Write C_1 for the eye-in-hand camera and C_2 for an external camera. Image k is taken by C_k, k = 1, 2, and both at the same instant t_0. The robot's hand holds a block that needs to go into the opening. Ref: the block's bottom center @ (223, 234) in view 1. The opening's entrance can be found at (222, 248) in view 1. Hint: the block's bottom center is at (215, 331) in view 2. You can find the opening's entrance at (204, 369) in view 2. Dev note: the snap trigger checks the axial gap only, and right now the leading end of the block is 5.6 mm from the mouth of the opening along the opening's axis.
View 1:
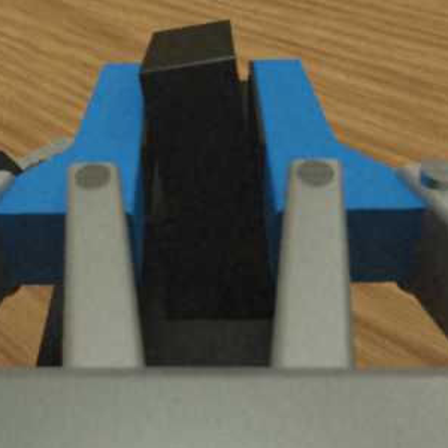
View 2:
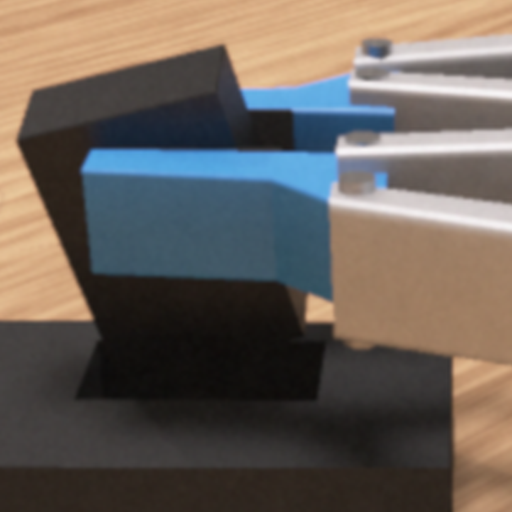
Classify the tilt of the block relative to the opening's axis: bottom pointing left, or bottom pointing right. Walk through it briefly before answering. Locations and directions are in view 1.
Bottom at (223, 234)
30 mm back along its center line: (195, 77)
If it were straight, that would be at (223, 94)
The difference has a component of 29.0 px left
At about 6.25 px/mm, that's 29.0 / 6.25 = 4.6 mm
Its rear end leans asin(4.6 / 30) = 9° that way, so its bottom points right
Final answer: Right
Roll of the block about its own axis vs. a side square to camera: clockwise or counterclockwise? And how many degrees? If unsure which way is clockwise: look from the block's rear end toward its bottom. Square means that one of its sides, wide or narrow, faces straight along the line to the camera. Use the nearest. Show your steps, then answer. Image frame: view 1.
Across its bottom, its midline runs from (184, 239) to (262, 229)
Square to the camera, that would run from (184, 240) to (262, 227)
So it's rolled about 4° clockwise
Final answer: Clockwise, 4°
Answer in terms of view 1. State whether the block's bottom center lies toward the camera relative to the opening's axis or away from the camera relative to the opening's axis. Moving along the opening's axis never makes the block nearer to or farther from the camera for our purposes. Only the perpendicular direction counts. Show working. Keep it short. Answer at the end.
View 1: bottom at (223, 234), opening at (222, 248)
View 2: bottom at (215, 331), opening at (204, 369)
Let g be the gap along the axis, d the offset away from view 1's camera, and s the offset to the right in view 1
s ≈ 0.1 mm
In view 1 it looks 2.5 mm out along the axis: 0.69 g + 0.72 d = 2.5
In view 2 it looks 1.9 mm across the axis (right is positive): -0.98 d + 0.18 s = 1.9
Solving: g = 5.6 mm, d = -1.9 mm
Final answer: Toward
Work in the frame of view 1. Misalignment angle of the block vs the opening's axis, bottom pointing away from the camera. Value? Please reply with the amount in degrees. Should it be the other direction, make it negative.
-14
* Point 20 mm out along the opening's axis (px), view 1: (222, 165)
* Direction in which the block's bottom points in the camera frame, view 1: [0.18, 0.93, 0.33]
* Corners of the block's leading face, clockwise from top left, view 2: (130, 325), (309, 283), (305, 337), (119, 380)
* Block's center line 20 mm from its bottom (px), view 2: (165, 202)
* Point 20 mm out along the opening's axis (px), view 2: (193, 230)
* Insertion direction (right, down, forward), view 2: [-0.02, 0.84, 0.54]
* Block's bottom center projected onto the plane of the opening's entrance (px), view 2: (218, 369)
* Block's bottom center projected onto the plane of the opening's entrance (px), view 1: (222, 256)
